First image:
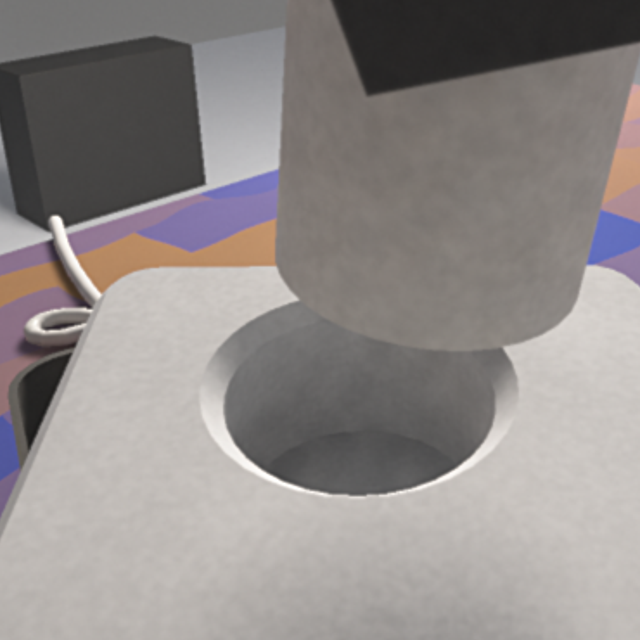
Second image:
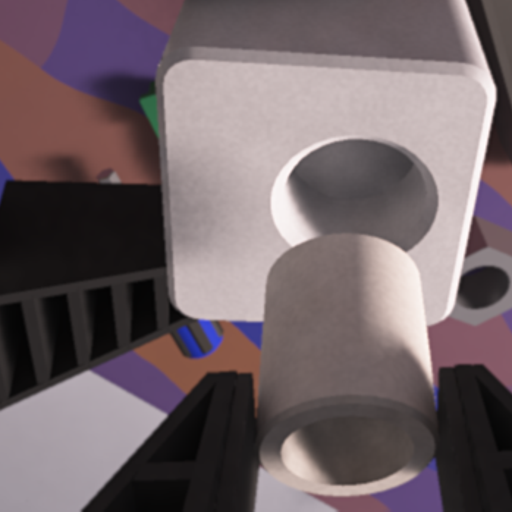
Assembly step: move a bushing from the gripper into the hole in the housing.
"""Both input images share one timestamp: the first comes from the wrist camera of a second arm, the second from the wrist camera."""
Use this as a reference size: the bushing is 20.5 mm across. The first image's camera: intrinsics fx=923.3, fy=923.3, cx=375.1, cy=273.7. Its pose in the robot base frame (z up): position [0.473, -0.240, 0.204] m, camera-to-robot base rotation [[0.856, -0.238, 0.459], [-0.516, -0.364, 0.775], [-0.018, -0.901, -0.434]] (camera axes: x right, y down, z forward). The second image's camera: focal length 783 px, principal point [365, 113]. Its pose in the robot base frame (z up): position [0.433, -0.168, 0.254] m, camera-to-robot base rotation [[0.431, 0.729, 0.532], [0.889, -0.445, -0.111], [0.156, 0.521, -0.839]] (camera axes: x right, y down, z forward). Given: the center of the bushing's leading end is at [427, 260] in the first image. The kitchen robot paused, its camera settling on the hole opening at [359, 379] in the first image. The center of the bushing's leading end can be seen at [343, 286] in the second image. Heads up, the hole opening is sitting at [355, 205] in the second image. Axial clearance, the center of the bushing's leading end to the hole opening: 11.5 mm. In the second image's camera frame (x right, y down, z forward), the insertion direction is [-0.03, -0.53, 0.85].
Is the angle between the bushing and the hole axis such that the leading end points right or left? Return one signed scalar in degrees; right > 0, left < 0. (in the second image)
-1

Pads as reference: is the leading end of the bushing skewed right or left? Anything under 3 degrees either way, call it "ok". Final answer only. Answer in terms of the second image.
ok

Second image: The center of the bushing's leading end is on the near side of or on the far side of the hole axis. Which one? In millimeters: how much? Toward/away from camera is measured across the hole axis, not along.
4.6 mm to the far side

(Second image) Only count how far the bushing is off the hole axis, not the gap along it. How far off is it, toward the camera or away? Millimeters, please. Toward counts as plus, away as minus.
-4.6 mm

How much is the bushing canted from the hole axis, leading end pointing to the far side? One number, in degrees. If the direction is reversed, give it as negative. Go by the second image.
-6
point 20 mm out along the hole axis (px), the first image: [355, 135]
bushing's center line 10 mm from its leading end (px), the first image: [447, 121]
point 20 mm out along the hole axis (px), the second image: [359, 308]
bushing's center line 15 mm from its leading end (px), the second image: [345, 386]
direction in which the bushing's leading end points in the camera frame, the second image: [-0.04, -0.61, 0.79]
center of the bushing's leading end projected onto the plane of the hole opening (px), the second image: [342, 230]
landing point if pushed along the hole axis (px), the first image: [423, 392]
